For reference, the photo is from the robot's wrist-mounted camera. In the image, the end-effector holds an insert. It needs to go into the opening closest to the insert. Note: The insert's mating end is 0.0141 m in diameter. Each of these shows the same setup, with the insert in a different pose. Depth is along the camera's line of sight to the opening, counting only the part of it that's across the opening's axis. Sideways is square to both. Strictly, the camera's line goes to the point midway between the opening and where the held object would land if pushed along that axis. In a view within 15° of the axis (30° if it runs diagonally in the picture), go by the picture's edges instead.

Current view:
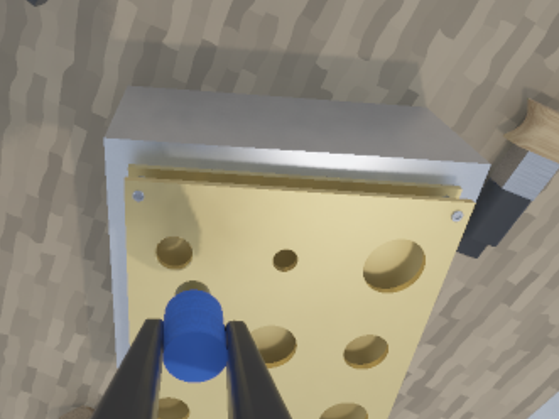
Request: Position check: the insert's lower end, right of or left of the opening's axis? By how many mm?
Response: right, 8.5 mm
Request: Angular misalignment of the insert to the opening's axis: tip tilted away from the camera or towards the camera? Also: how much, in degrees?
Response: away, 1 degree
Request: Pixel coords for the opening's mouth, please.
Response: (174, 254)
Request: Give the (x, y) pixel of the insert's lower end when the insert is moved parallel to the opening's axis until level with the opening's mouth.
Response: (193, 264)

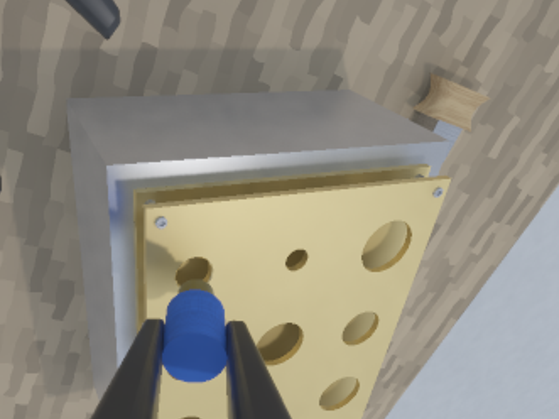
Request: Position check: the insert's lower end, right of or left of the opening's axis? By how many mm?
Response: left, 3.6 mm
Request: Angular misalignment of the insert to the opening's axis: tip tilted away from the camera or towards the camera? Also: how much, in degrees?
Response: away, 11 degrees
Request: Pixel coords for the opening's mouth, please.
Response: (194, 274)
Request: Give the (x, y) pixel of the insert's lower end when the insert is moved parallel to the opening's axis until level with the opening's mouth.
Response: (187, 280)

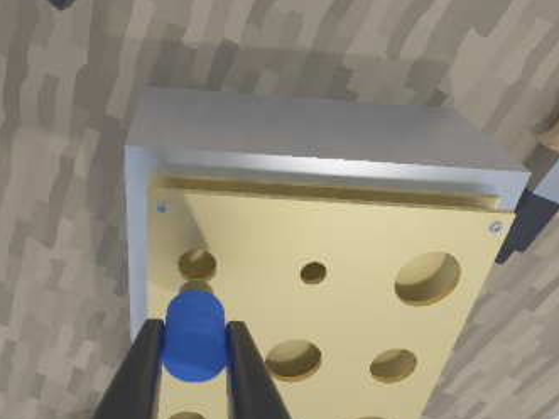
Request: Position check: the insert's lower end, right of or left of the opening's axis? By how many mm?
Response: left, 0.2 mm
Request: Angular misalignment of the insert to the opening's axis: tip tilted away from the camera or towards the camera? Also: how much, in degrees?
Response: away, 1 degree
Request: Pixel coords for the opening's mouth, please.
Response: (197, 267)
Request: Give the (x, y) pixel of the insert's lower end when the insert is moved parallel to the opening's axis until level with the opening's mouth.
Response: (196, 279)

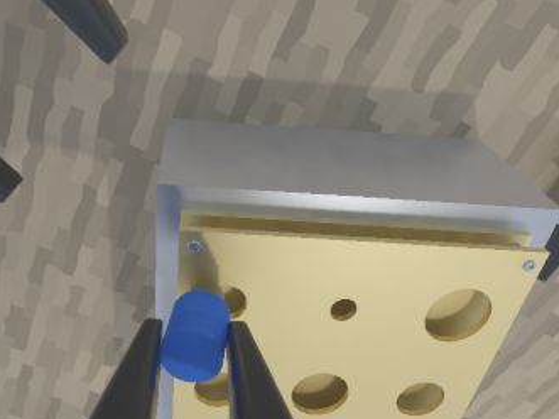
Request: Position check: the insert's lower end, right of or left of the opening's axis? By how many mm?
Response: left, 8.0 mm
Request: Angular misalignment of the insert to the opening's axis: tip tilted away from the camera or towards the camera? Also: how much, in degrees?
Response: away, 1 degree
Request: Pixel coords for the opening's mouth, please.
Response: (226, 303)
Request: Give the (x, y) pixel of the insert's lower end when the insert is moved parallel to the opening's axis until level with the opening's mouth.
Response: (206, 294)
